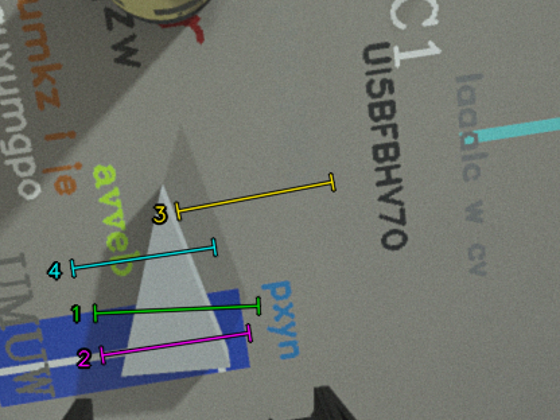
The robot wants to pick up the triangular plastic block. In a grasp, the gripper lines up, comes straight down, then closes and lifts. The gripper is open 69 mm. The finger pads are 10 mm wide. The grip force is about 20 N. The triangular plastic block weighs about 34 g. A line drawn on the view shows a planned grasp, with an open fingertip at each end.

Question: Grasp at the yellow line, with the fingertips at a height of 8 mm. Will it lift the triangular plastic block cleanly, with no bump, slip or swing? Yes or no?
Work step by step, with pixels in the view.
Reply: Open fingertips: (178, 211) and (332, 182)
Way in: a finger hits the triangular plastic block at (175, 227).
Answer: No
